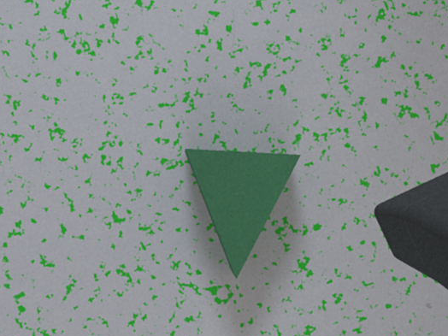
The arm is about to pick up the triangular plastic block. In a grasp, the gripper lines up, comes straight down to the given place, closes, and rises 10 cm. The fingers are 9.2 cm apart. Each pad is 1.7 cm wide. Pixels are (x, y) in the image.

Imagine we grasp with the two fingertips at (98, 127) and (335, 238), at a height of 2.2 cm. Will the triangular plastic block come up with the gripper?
Yes.
